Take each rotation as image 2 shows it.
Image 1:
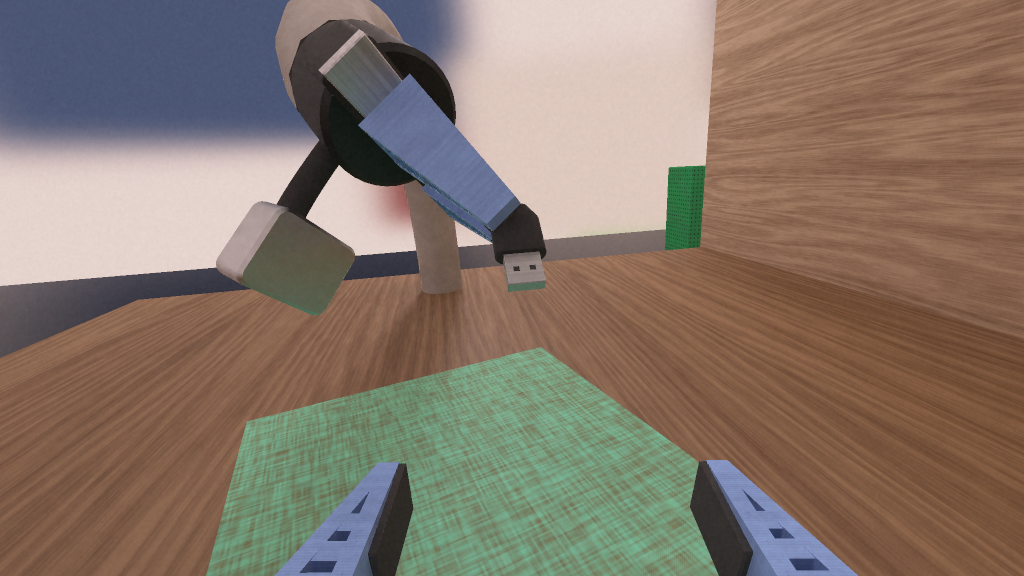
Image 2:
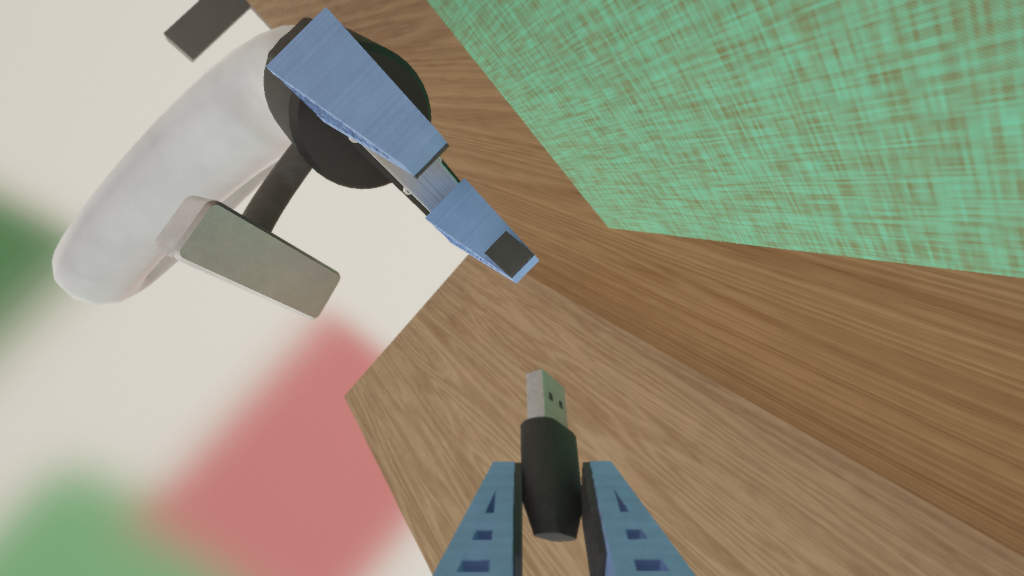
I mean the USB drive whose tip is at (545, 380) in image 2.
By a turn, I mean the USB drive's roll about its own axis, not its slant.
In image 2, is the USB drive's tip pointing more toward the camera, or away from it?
away
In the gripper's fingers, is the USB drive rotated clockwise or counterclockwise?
counterclockwise
